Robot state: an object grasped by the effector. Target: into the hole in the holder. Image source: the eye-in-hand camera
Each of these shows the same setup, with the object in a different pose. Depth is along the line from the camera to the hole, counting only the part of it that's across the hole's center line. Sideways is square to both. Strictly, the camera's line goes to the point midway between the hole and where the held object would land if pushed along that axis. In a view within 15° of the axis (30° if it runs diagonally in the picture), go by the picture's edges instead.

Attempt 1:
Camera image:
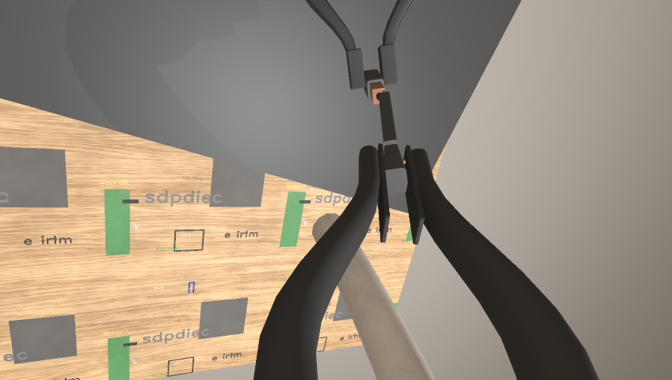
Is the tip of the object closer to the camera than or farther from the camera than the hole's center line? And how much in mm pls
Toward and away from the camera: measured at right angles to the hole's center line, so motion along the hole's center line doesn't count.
closer, 0.5 mm
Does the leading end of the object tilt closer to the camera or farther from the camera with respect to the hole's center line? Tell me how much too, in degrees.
closer, 4.6 deg
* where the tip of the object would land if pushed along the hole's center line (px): (383, 92)

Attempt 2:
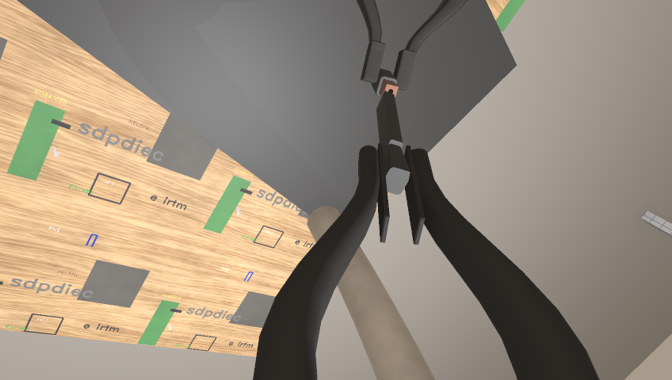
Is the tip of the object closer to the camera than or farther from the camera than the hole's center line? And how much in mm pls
closer, 1.7 mm
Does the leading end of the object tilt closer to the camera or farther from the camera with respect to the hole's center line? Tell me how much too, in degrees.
closer, 6.1 deg
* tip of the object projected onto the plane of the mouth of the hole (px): (383, 93)
